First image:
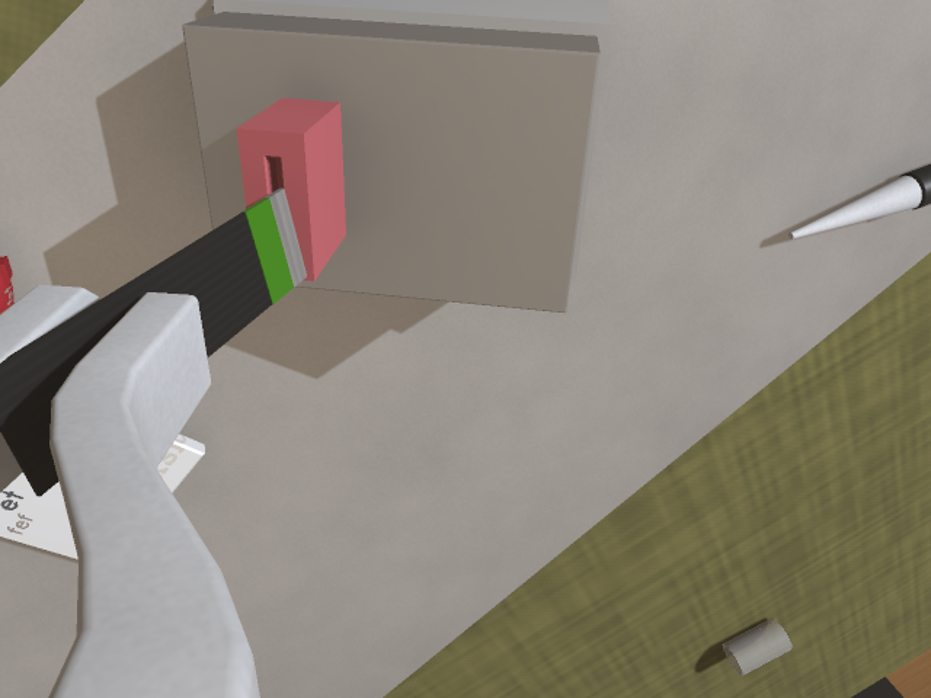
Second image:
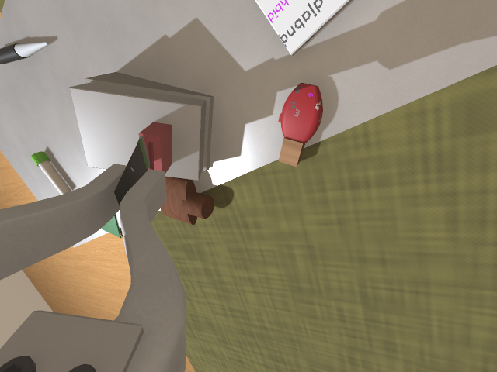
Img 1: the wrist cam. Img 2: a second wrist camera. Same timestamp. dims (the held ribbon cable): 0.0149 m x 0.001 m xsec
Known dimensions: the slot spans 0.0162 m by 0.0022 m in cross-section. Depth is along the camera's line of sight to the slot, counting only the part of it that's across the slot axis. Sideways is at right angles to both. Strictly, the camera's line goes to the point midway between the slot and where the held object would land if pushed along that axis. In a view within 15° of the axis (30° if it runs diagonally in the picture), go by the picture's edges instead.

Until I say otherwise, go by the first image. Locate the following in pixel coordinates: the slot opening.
[277, 208]
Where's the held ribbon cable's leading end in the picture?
[293, 233]
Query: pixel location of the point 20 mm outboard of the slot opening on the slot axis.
[226, 261]
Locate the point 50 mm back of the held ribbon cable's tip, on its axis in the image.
[39, 417]
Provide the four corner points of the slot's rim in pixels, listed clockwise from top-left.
[265, 157], [279, 158], [288, 256], [275, 255]
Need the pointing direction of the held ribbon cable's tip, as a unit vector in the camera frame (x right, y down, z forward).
[0.35, -0.51, 0.78]
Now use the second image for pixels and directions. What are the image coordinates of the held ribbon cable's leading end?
[145, 149]
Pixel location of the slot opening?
[151, 157]
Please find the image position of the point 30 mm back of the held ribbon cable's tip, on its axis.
[135, 176]
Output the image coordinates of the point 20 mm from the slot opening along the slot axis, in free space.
[134, 175]
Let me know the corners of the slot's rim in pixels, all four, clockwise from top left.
[147, 142], [152, 142], [154, 171], [150, 170]
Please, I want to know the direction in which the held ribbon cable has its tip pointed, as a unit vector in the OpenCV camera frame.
[-0.24, -0.49, 0.84]
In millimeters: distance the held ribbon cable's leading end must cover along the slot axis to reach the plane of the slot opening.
0.3 mm
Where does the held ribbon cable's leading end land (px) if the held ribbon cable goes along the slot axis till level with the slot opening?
[145, 149]
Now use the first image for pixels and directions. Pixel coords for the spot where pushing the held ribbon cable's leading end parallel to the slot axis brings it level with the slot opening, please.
[294, 233]
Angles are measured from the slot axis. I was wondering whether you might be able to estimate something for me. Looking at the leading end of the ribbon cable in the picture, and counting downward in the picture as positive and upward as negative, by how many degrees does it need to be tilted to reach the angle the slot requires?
+2°
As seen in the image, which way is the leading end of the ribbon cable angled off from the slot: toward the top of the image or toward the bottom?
top
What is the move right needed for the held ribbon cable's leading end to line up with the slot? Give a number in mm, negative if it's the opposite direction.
-2.2
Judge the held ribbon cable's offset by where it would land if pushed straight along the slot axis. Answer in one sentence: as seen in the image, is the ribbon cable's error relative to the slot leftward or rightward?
Its error is rightward.
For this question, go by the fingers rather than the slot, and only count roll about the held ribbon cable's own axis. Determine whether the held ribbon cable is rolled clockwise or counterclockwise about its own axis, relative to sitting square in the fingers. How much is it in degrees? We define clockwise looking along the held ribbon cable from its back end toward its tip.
Counterclockwise, 11°
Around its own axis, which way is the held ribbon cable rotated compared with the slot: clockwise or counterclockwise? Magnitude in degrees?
Counterclockwise, 10°
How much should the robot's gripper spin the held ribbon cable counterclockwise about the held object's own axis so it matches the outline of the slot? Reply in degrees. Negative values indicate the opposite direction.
-10
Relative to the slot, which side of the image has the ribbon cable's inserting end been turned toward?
Right
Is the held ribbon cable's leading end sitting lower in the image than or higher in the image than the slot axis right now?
Lower
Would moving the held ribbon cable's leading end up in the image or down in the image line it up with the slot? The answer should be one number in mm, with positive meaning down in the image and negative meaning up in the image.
-4.0
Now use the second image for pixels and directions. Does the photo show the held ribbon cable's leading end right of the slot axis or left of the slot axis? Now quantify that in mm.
Left, 4.3 mm
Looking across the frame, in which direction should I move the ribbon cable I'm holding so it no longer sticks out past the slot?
To the right.
